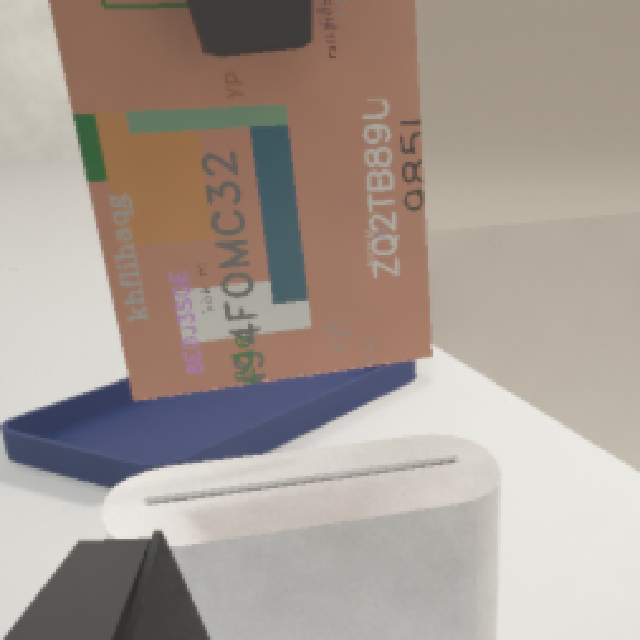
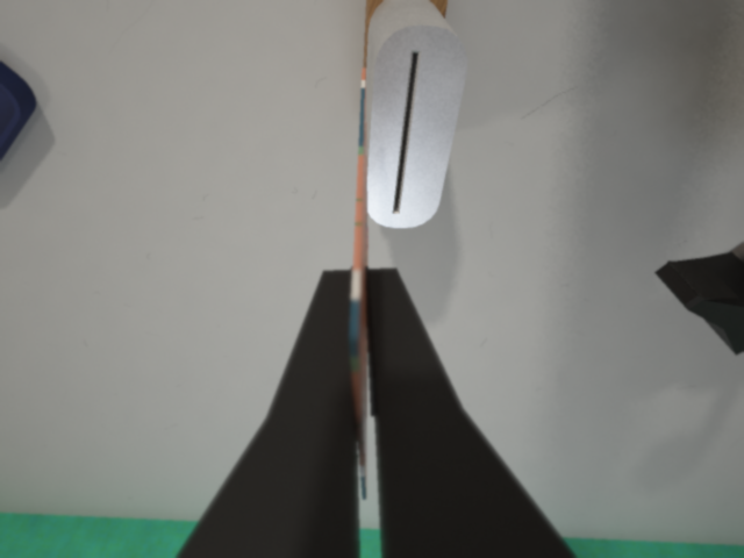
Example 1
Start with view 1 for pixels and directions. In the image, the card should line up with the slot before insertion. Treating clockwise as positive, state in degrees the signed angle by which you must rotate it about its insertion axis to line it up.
+4.0°
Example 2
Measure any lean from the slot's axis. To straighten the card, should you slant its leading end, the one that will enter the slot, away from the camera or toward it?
away
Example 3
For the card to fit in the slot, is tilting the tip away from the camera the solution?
Yes
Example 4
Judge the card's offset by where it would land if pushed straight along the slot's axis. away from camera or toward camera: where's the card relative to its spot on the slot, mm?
away from camera, 13 mm
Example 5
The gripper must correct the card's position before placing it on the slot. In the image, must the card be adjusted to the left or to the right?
To the right
